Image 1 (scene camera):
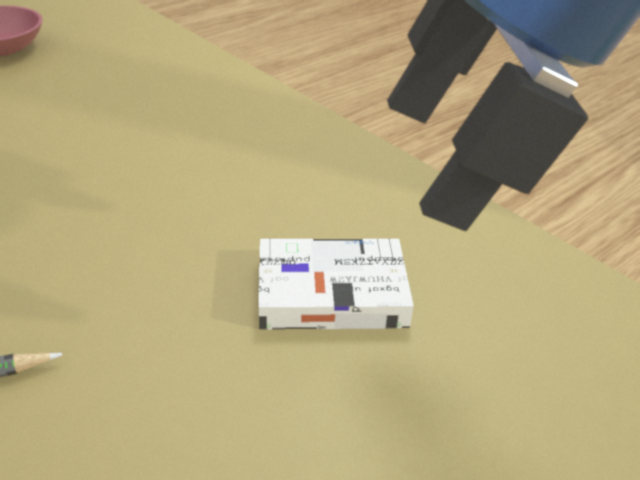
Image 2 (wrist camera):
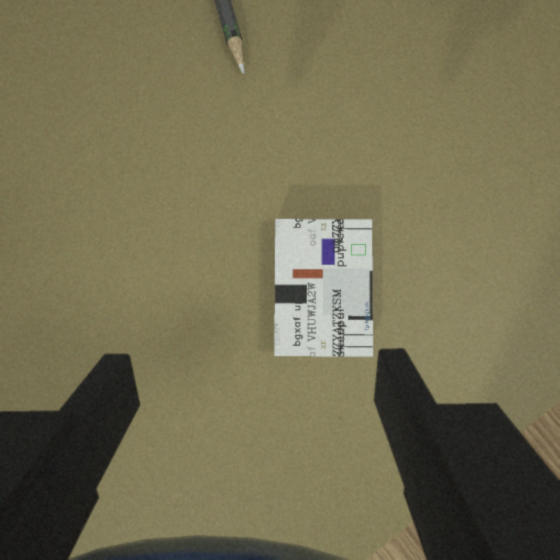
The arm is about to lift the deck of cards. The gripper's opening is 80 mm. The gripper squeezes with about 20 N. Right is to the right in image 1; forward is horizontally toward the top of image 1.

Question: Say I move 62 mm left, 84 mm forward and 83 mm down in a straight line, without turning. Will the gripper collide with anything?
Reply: No.
